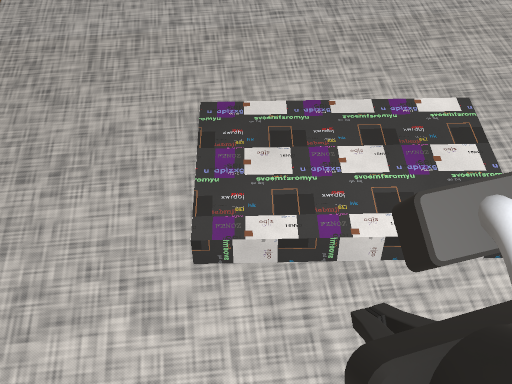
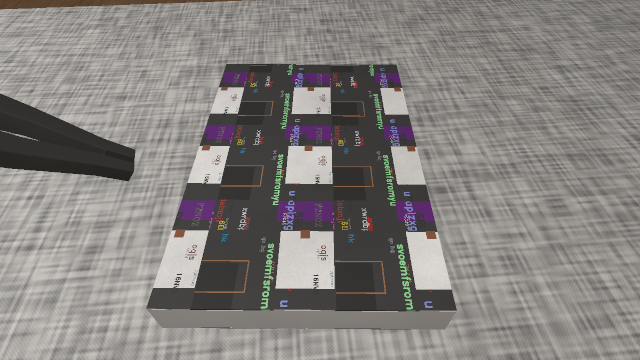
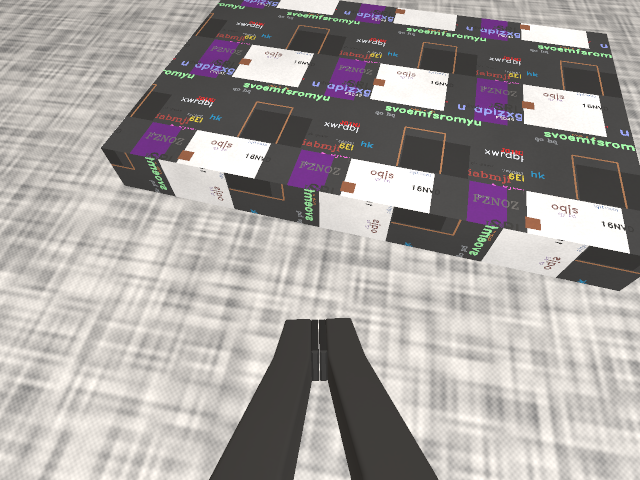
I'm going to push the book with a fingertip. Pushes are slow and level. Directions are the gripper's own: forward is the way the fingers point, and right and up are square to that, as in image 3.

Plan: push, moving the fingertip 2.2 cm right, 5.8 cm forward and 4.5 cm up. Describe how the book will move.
It slides along with almost no turn.
